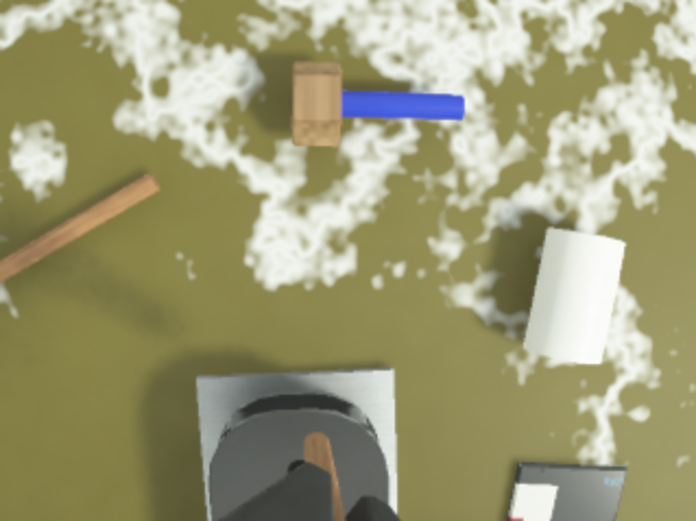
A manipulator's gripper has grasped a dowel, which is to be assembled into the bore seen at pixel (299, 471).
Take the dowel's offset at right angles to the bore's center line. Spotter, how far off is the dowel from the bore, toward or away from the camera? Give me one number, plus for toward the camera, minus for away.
+10 mm
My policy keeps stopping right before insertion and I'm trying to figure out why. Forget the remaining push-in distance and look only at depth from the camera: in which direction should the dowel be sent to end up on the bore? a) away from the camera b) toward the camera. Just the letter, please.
a
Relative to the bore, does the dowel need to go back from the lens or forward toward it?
Back from the lens, 10 mm.
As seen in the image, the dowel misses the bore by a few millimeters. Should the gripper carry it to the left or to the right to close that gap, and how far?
To the left, 3 mm
